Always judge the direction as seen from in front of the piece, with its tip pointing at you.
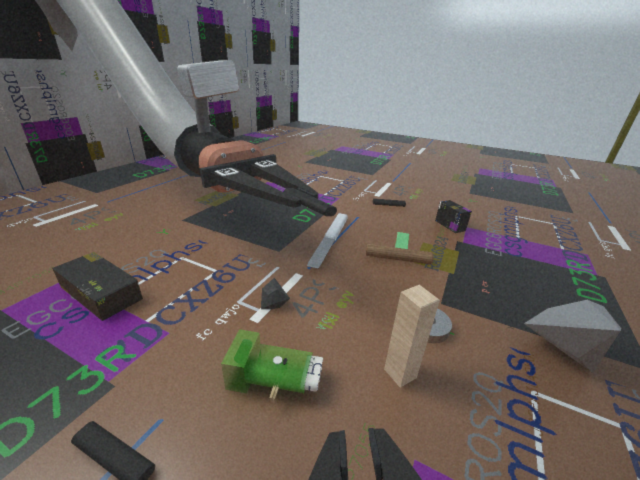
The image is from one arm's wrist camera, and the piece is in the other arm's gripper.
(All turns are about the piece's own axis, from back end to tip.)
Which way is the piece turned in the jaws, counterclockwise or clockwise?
Clockwise
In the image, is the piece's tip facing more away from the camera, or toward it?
Toward
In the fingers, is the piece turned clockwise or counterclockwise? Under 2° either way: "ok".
Clockwise
